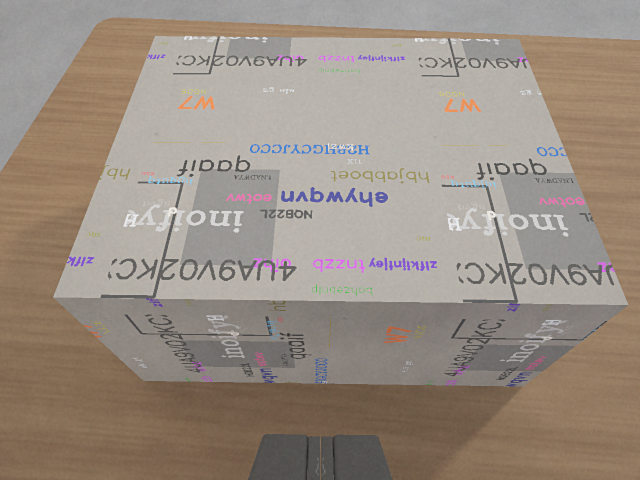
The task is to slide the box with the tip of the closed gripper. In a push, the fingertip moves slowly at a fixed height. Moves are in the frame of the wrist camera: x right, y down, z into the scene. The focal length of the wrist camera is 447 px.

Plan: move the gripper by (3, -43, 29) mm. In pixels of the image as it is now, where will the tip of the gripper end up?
(333, 241)

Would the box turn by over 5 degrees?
No.
